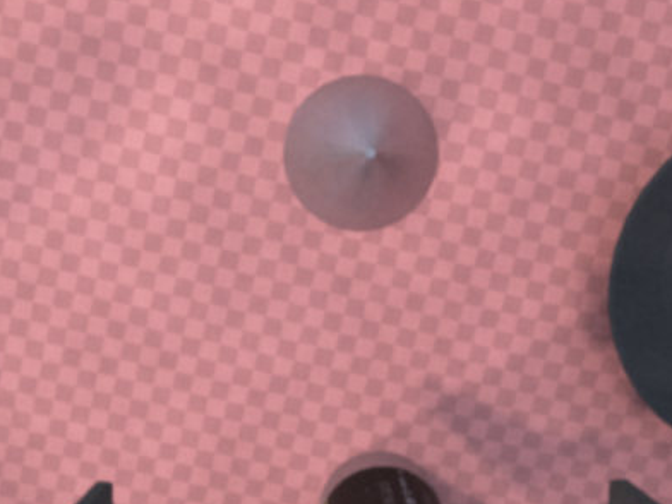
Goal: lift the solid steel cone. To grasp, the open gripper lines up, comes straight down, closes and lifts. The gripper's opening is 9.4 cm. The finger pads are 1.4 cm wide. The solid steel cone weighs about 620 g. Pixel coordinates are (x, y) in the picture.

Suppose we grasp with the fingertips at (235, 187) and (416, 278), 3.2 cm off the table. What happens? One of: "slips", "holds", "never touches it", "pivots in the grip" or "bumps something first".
never touches it
